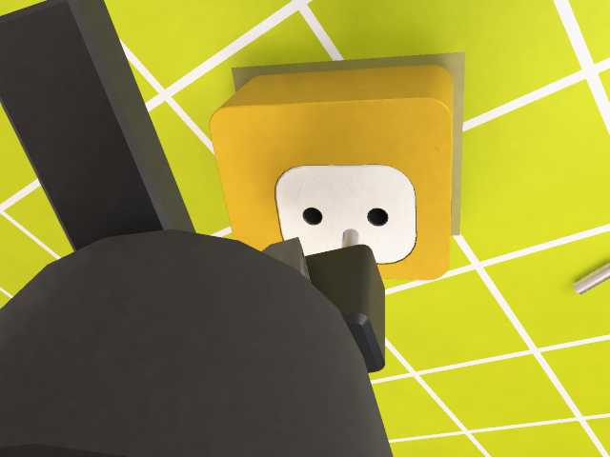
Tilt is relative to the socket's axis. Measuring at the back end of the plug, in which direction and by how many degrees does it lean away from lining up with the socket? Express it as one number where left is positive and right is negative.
-6°

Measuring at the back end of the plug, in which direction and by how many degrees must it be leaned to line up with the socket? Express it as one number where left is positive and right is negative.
+6°

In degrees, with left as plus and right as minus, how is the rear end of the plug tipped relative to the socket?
-6°

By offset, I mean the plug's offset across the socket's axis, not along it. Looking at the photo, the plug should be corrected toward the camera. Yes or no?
Yes

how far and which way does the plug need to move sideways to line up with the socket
4.6 mm right

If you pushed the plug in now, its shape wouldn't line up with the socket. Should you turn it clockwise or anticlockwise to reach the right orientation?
Turn it clockwise.

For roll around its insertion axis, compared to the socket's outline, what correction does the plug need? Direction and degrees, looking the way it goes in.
Clockwise 12°
